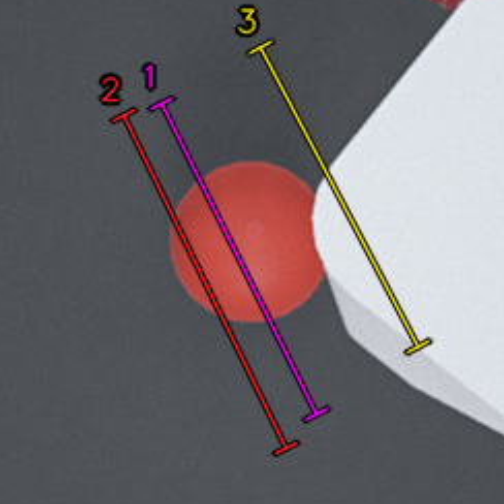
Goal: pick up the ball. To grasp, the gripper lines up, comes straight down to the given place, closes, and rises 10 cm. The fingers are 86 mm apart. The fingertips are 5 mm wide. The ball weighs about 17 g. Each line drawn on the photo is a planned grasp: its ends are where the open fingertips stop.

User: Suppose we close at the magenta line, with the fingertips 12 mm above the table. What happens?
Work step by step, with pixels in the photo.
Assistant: Open fingertips: (161, 103) and (316, 414)
Way in: clear.
The fingers overlap it by 26 mm from their tips.
Width at the pads: 37 mm
Once gripped, the pads press on it about 10° from head-on.
Weight: about 17 g
Center of mass: (249, 241), 4 mm horizontally from the middle of where it's gripped
The pads can hold that.
Answer: It's held firmly, and lifts cleanly.
